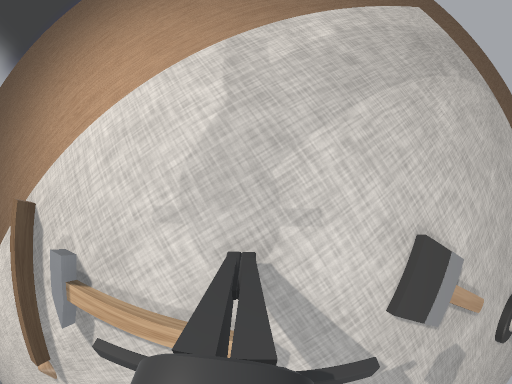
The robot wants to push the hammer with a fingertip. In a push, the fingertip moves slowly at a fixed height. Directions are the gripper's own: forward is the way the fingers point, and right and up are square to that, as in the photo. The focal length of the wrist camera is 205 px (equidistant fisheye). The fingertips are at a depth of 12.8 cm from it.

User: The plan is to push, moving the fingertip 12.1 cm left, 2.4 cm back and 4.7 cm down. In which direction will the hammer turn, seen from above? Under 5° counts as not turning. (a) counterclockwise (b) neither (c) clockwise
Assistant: c

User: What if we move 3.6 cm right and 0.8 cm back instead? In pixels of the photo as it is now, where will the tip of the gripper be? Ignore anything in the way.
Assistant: (298, 264)
